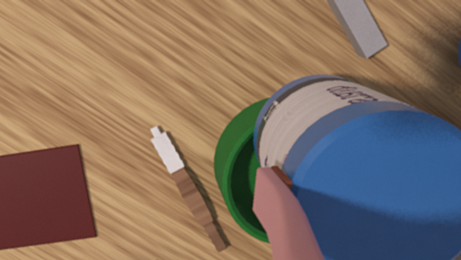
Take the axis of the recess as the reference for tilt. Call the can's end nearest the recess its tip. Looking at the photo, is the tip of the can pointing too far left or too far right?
It's pointing too far right.
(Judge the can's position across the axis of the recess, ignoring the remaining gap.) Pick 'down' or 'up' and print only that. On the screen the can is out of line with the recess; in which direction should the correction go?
down
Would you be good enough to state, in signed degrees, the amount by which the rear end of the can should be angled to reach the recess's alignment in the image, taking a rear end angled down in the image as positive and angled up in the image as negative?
+2°
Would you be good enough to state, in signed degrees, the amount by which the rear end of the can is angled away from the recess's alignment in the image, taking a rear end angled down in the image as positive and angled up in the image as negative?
-2°
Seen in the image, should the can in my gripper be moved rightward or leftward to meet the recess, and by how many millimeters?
Leftward, 3.7 mm
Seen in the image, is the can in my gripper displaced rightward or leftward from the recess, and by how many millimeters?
Rightward, 3.7 mm
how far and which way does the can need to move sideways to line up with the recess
3.7 mm left
